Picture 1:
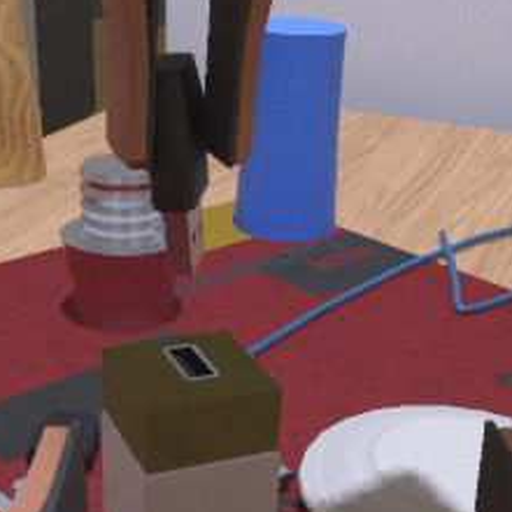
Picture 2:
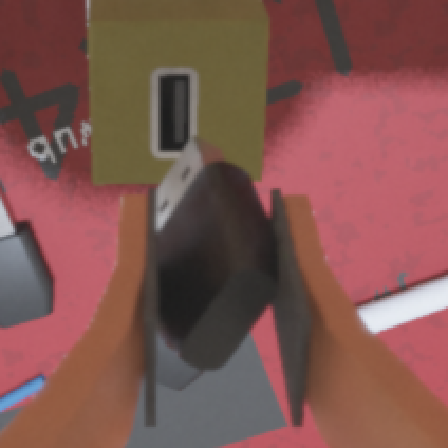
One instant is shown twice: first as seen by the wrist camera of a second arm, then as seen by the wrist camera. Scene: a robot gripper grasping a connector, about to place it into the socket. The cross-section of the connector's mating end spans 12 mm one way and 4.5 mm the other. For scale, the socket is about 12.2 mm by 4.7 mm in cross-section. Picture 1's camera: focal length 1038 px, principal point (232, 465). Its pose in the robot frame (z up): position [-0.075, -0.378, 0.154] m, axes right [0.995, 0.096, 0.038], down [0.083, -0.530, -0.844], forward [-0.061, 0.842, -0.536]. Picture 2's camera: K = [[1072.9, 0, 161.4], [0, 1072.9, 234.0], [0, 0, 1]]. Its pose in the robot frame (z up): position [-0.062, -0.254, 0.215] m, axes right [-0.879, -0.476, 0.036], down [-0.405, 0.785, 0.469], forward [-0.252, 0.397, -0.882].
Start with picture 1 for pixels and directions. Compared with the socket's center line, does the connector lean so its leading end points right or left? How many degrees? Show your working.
Leading end at (187, 262)
30 mm back along its center line: (172, 87)
If it were straight, that would be at (189, 87)
The difference has a component of 16.7 px left
At about 6.19 px/mm, that's 16.7 / 6.19 = 2.7 mm
Its back end leans asin(2.7 / 30) = 5° that way, so its leading end points right
Answer: right, 5°
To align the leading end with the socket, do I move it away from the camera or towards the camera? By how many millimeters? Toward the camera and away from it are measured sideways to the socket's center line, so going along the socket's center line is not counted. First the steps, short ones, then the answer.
Picture 1: leading end at (187, 262), socket at (190, 361)
Picture 2: leading end at (183, 177), socket at (174, 113)
Let g be the gap along the axis, d the offset away from picture 1's camera, and s the offset to the right in picture 1
s ≈ -0.9 mm
In picture 1 it looks 17.4 mm out along the axis: 0.89 g + 0.45 d = 17.4
In picture 2 it looks 8.5 mm out along the axis: 0.37 g + 0.82 d - 0.44 s = 8.5
Solving: g = 18.9 mm, d = 1.4 mm
Answer: towards, 1.4 mm
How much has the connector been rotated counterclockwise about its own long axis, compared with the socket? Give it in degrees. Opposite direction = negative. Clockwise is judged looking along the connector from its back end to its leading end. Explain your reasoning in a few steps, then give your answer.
Across its leading end, its midline runs from (174, 262) to (199, 263)
Matched to the socket, that would run from (175, 265) to (198, 260)
So it's rolled about 31° clockwise
Answer: -31
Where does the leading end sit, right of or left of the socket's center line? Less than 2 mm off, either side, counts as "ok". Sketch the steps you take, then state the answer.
Leading end at (187, 262), socket at (190, 361)
Gap along the axis ≈ 18.9 mm
Pushed straight in, it lands at (185, 358)
Its miss has a component of 5.0 px left
Scale that way ≈ 5.37 px/mm
Offset = 5.0 / 5.37 = 0.9 mm
Answer: ok
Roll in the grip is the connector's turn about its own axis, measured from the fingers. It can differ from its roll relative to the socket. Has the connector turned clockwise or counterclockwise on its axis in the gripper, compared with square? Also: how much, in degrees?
clockwise, 32°
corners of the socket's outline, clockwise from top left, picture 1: (167, 349), (190, 346), (214, 374), (190, 378)
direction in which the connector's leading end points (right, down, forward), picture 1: [0.05, 0.84, 0.54]
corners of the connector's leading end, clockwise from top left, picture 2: (193, 133), (221, 148), (174, 219), (145, 205)
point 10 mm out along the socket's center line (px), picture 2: (177, 140)
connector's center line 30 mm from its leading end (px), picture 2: (221, 300)
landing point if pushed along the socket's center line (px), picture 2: (176, 123)
